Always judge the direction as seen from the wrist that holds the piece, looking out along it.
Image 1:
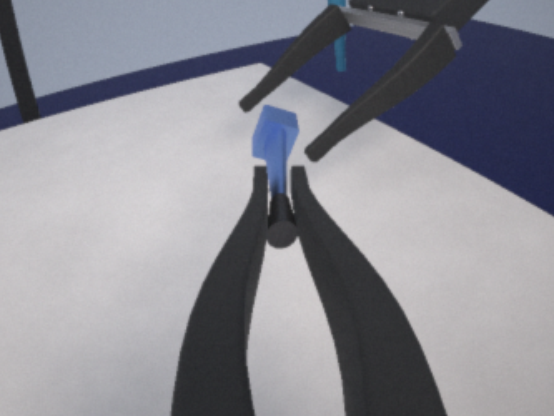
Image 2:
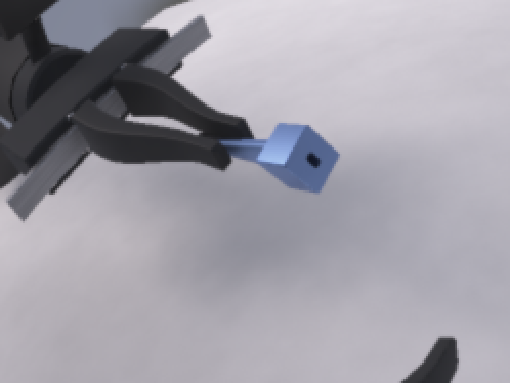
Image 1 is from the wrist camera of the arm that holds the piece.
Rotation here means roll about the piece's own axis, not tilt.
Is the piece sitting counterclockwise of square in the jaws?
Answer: no

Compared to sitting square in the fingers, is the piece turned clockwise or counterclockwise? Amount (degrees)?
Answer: 17.9 degrees clockwise

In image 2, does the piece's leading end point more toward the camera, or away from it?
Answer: toward
